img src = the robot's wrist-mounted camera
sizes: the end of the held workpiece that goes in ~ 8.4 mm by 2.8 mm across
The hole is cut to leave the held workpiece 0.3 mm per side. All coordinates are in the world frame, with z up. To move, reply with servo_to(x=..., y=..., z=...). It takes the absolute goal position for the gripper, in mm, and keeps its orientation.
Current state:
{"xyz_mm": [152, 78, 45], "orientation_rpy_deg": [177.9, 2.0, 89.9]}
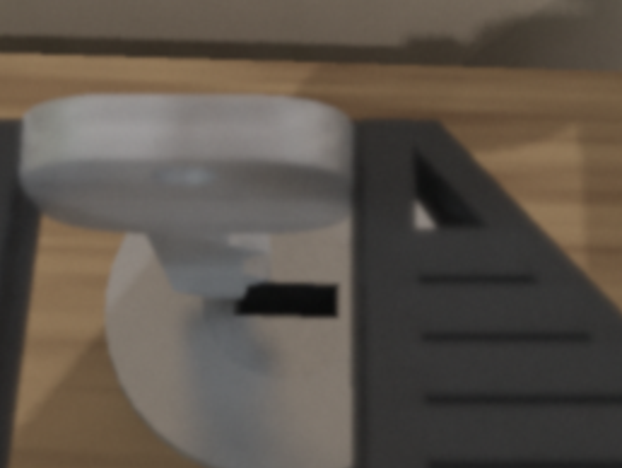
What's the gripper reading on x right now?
152
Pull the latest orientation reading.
[177.9, 2.0, 89.9]
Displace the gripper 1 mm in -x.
servo_to(x=151, y=78, z=45)
